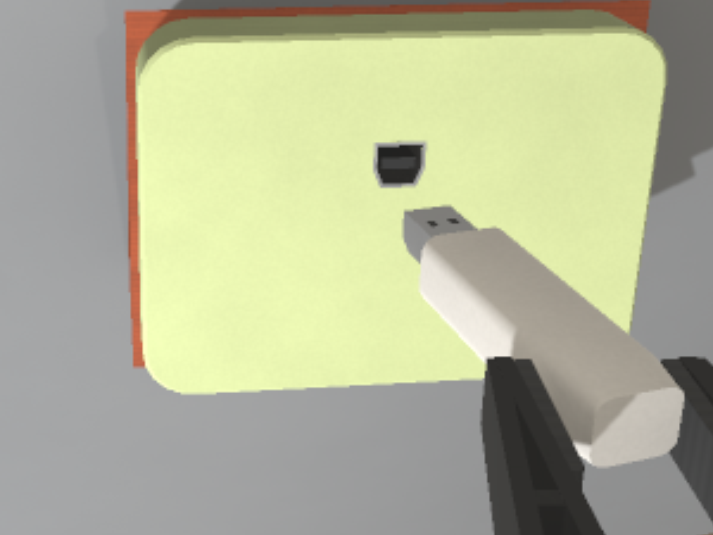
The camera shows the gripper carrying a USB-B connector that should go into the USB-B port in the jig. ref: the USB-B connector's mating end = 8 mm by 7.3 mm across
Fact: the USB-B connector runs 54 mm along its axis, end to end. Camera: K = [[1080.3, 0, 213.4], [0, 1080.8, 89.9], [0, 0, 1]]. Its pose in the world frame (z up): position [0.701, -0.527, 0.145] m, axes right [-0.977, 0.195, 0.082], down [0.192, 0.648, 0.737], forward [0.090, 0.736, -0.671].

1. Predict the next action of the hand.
Tilt the USB-B connector's rear end 11° to the left, pivoting on its tip. Move the USB-B connector 2.7 mm to the right. Then push it straight in.
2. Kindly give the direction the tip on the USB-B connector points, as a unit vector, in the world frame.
[0.29, 0.41, -0.86]
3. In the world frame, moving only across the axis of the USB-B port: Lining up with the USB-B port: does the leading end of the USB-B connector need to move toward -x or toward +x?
-x
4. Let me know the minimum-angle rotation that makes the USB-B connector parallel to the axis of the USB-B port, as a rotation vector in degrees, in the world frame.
[3, 9, 5]
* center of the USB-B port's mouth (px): (399, 164)
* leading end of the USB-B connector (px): (424, 228)
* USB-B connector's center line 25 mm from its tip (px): (506, 304)
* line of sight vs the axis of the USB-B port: 27°
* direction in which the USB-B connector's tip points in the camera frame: [-0.28, -0.31, 0.91]
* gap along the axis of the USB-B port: 26.3 mm
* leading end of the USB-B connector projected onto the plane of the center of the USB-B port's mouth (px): (384, 165)
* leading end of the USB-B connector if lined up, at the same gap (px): (441, 227)
